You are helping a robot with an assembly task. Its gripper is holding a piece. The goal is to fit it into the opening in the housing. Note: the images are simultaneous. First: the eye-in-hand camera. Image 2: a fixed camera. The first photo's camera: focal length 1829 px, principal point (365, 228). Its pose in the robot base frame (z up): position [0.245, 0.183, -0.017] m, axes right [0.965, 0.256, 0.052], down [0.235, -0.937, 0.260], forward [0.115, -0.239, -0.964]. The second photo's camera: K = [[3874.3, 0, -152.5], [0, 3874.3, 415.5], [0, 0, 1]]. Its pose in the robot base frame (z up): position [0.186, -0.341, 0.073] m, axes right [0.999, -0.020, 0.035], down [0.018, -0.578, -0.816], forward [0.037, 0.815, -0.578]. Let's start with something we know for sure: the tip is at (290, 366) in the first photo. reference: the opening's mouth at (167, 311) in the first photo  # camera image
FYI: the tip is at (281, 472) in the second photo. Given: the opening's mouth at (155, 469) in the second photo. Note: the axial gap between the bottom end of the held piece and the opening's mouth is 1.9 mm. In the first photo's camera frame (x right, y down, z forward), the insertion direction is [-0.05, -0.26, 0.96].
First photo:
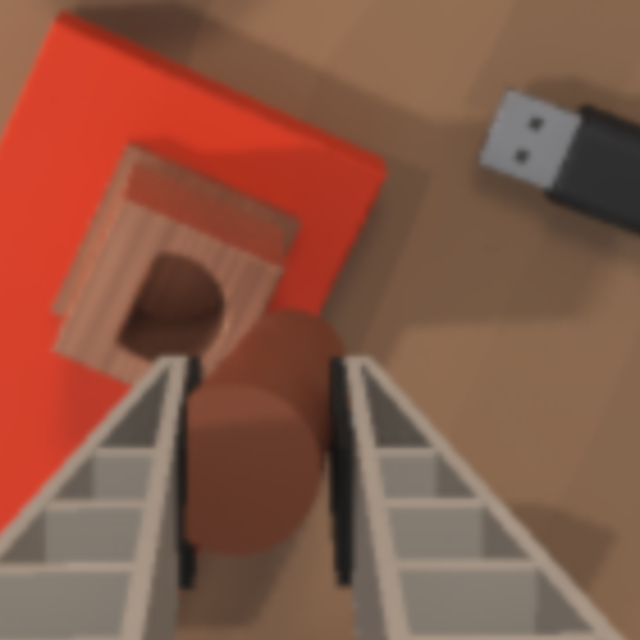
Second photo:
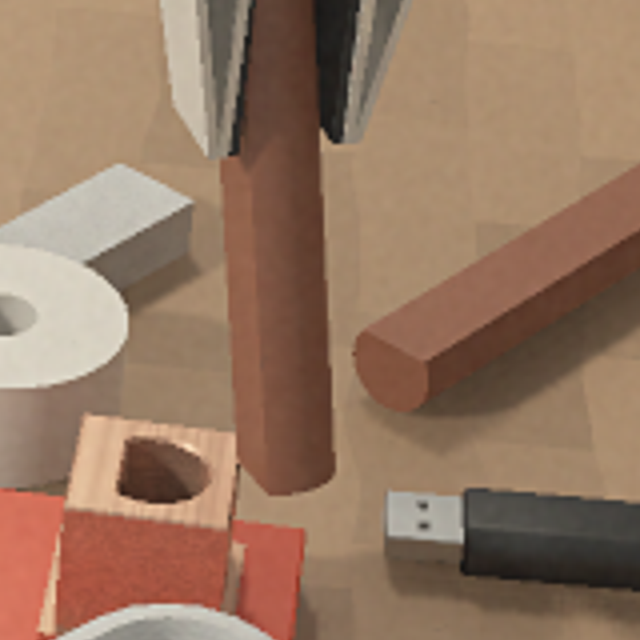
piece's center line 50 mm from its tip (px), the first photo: (262, 419)
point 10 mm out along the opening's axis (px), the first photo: (163, 335)
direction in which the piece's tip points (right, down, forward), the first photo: [0.02, -0.04, 1.00]
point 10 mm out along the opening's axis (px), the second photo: (160, 412)
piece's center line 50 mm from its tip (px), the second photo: (263, 143)
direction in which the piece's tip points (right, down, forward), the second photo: [0.09, 0.91, 0.41]
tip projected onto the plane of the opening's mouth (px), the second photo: (280, 483)
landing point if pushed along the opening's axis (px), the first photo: (290, 361)

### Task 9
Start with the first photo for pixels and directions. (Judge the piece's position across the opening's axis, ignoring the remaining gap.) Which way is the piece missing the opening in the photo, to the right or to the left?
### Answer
It's missing it to the right.

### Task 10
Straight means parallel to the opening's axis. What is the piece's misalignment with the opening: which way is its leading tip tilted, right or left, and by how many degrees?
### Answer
Right, 5.0 degrees

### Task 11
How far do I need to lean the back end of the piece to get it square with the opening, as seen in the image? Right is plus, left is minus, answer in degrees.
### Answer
5.0°

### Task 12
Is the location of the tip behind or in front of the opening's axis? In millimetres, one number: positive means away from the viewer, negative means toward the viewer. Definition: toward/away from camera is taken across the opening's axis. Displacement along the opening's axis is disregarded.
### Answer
6

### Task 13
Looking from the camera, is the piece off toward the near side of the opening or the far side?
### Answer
Far side

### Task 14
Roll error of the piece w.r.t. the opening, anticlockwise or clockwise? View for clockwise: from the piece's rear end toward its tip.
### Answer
anticlockwise

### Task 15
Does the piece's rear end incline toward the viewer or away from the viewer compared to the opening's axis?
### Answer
toward

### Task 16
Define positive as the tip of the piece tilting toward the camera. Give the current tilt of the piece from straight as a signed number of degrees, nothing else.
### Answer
-12.5
